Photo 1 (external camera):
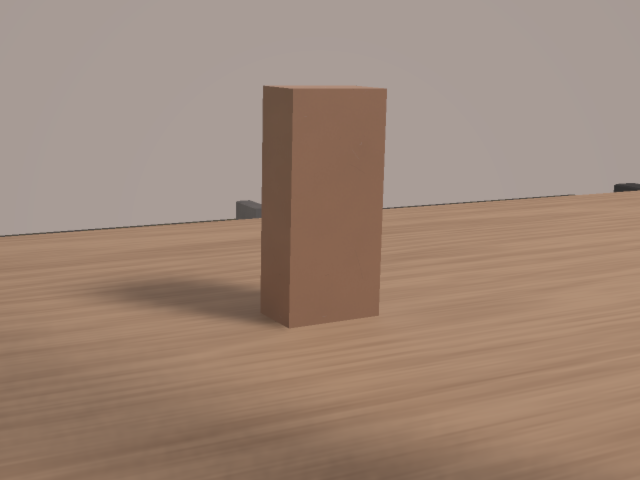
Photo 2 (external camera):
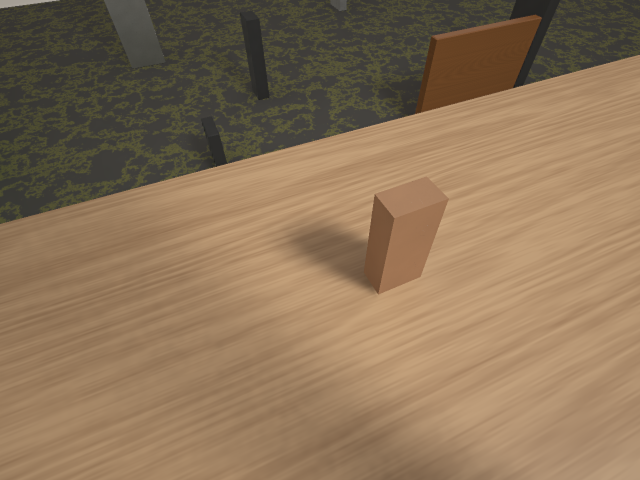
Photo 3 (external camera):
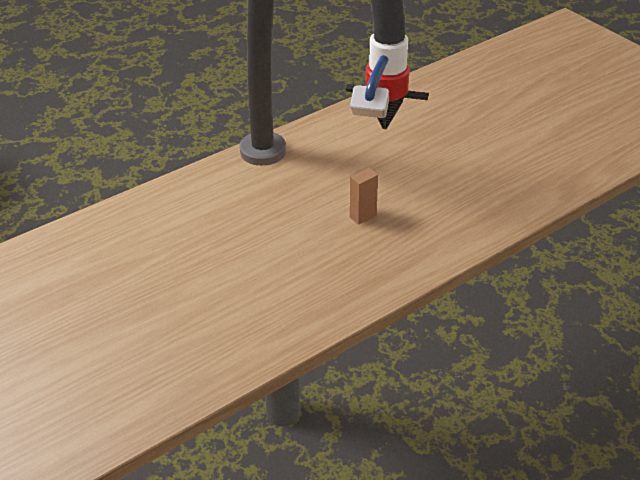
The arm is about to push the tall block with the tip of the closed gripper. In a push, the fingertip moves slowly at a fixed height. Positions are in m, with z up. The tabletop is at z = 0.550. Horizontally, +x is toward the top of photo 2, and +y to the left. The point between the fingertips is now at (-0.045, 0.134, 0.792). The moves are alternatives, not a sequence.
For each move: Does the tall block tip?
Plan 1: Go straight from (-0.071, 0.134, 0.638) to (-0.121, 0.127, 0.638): Yes
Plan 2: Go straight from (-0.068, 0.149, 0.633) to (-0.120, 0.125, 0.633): Yes
